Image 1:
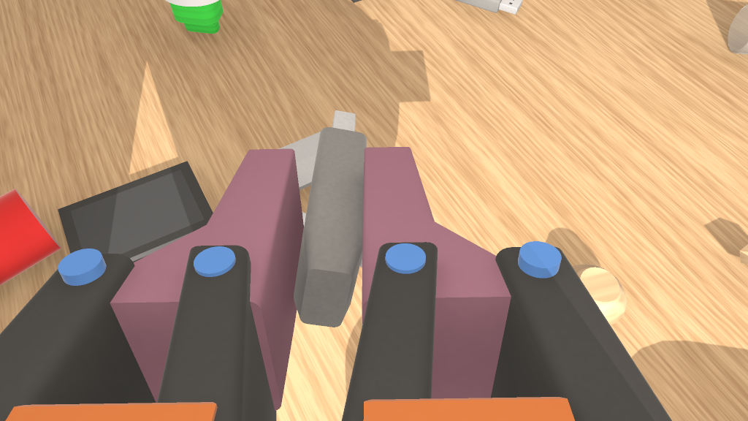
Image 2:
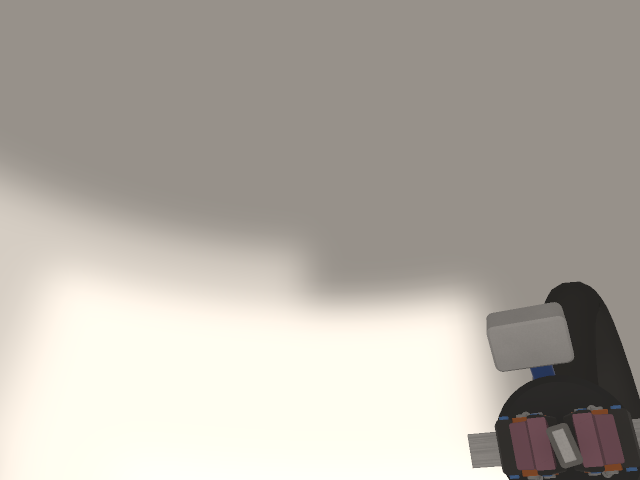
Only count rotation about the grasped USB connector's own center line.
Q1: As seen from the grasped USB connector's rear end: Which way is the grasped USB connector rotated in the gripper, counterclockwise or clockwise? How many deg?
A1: clockwise, 12°

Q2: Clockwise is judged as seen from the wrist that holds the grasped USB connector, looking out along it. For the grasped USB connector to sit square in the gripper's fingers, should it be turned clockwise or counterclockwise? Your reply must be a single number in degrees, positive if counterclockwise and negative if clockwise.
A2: 12

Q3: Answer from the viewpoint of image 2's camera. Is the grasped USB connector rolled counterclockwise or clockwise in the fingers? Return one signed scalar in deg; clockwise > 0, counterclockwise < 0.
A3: -12
